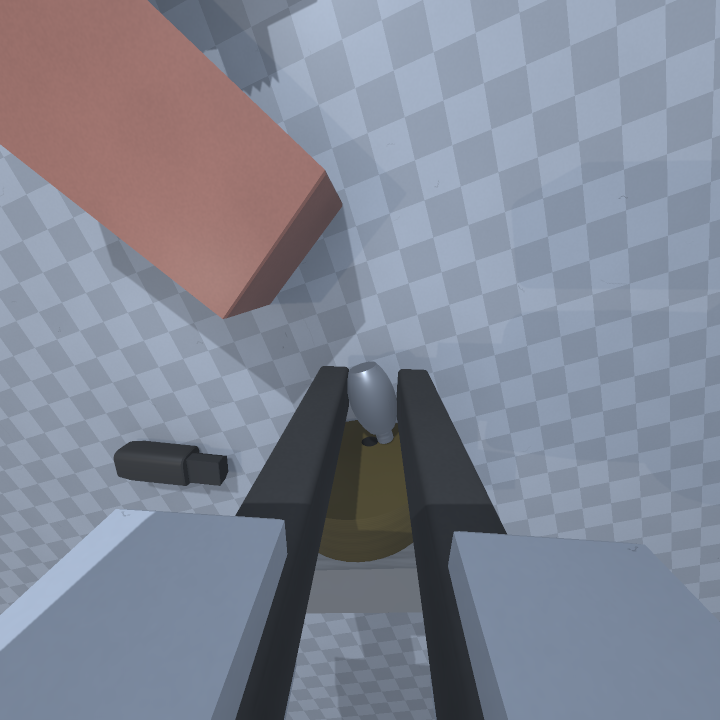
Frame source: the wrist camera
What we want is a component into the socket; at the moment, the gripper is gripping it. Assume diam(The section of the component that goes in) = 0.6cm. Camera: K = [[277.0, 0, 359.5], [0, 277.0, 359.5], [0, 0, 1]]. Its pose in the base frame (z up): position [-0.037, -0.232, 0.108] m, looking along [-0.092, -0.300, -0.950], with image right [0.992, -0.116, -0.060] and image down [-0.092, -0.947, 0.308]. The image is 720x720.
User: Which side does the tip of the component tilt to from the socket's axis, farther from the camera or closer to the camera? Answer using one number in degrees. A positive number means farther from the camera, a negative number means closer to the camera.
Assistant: -1
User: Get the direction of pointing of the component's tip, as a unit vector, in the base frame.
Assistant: [0.19, -0.98, 0.00]
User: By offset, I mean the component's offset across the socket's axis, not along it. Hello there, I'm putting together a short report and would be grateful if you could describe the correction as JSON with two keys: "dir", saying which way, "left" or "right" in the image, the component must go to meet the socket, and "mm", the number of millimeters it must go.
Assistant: {"dir": "left", "mm": 5.9}
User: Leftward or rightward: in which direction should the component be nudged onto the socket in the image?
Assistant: Leftward
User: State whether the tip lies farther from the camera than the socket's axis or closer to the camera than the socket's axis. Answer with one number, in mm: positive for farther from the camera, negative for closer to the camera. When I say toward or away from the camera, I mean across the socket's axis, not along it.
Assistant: -0.6
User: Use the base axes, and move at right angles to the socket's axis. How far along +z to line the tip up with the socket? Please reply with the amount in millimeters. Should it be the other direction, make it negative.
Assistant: -0.2
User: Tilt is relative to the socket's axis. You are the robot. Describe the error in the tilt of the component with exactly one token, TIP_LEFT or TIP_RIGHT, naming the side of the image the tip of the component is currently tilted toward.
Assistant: TIP_RIGHT
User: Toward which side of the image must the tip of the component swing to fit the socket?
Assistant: Left
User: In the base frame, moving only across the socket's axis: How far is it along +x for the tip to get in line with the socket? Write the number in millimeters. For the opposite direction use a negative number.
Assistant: -6.0
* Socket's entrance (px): (369, 441)
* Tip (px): (385, 439)
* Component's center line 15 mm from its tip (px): (374, 403)
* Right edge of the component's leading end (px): (393, 436)
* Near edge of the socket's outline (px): (370, 446)
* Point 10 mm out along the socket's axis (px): (367, 417)
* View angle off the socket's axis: 56 degrees
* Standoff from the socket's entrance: 0.7 mm
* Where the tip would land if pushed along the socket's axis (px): (385, 440)
